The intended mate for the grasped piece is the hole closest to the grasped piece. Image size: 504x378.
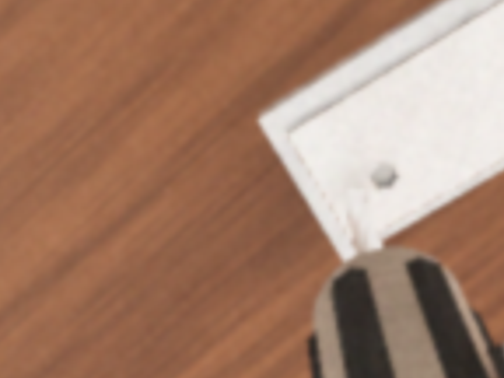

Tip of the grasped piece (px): [354, 198]
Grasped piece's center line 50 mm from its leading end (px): [379, 285]
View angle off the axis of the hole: 14 degrees
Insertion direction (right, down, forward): [0.07, -0.40, 0.91]
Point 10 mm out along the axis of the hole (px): [389, 189]
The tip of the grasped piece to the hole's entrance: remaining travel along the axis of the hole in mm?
Can't tell exactly from nearly end-on: roughly 0 to 7 mm. A side view would settle it.
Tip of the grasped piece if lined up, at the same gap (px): [385, 180]
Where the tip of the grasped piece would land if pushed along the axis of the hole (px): [352, 193]
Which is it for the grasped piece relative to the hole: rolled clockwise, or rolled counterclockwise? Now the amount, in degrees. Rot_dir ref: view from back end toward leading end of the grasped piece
Can't tell exactly from this view: probably between 11 degrees clockwise and 24 degrees counterclockwise. A closer look or another angle would help.
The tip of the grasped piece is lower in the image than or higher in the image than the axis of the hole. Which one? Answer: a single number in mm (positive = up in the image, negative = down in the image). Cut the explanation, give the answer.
-3.2
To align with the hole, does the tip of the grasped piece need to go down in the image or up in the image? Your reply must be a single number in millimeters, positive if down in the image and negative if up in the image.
-3.2
